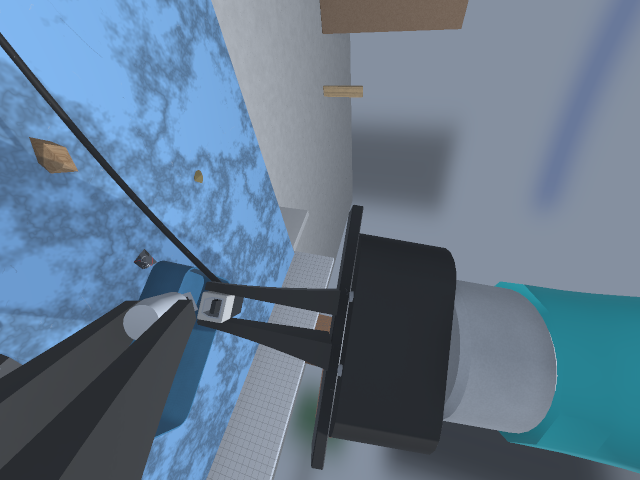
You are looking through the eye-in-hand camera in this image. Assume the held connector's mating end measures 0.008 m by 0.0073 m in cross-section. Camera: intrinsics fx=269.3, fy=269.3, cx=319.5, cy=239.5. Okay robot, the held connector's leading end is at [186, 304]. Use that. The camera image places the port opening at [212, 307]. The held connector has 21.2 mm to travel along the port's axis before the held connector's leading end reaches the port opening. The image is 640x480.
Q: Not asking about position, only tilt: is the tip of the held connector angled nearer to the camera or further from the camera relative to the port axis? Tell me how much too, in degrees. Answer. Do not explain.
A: 2.8° further

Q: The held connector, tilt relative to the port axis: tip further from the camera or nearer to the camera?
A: Further

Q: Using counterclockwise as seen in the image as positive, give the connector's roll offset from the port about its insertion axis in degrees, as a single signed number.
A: 34.8

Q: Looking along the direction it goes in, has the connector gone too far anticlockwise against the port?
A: Yes

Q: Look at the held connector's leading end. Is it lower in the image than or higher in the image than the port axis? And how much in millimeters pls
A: 4.4 mm higher

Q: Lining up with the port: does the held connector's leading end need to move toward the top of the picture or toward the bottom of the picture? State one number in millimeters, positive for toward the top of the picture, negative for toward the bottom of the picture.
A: -4.4

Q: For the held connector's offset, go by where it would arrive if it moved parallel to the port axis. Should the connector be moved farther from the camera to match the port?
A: No

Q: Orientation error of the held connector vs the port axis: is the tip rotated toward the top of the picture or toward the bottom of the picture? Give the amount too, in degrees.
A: 4.2° up

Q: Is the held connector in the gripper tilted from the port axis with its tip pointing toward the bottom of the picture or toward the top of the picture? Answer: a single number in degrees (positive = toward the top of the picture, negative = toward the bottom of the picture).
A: 4.2

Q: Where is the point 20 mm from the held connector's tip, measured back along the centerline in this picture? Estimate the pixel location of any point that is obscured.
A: [163, 313]

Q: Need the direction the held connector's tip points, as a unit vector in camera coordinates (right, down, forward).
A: [-0.10, 0.08, 0.99]

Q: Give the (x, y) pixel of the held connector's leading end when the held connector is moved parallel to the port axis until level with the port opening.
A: [205, 299]

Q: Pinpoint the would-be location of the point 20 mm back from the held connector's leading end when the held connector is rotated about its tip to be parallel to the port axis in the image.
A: [159, 310]

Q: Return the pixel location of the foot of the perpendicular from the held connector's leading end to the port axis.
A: [193, 313]

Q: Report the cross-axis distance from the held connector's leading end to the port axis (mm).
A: 5.0
